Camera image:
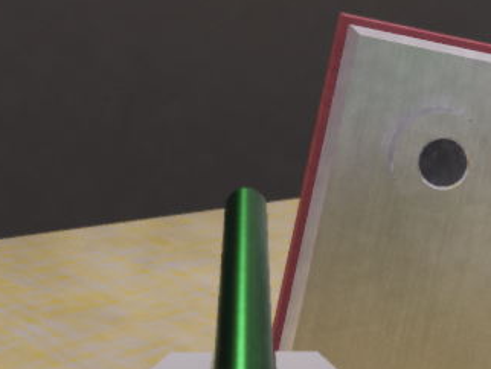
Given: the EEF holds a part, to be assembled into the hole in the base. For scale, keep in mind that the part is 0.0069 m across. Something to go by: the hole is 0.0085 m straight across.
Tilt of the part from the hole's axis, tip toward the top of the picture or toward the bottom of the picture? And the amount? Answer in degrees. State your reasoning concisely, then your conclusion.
Tip at x=245, y=208
30 mm back along its center line: x=244, y=288
If it were straight, that would be at x=237, y=262
The difference has a component of 26.6 px toward the bottom of the picture
At about 7.33 px/mm, that's 26.6 / 7.33 = 3.6 mm
Its tail end leans asin(3.6 / 30) = 7° that way, so its tip points toward the top of the picture
Answer: Up, 7°

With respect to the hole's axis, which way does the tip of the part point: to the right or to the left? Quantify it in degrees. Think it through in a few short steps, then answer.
Tip at x=245, y=208
30 mm back along its center line: x=244, y=288
If it were straight, that would be at x=237, y=262
The difference has a component of 7.1 px to the right
At about 7.46 px/mm, that's 7.1 / 7.46 = 1.0 mm
Its tail end leans asin(1.0 / 30) = 2° that way, so its tip points to the left
Answer: Left, 2°

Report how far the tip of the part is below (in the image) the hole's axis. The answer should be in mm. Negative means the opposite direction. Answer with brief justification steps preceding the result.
Tip at x=245, y=208, hole at x=443, y=163
Gap along the axis ≈ 9.0 mm
Pushed straight in, it lands at x=247, y=195
Its miss has a component of 30.5 px toward the bottom of the picture
Scale that way ≈ 5.71 px/mm
Offset = 30.5 / 5.71 = 5.3 mm
Answer: 5.3

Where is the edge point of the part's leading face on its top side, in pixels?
x=245, y=188

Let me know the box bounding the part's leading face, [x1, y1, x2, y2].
[224, 188, 266, 227]
